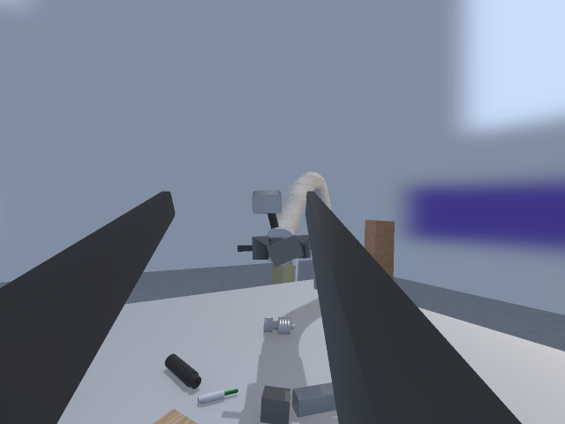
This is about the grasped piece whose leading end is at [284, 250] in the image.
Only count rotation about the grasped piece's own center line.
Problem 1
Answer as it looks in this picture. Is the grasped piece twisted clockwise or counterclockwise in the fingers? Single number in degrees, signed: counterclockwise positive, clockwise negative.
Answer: 21
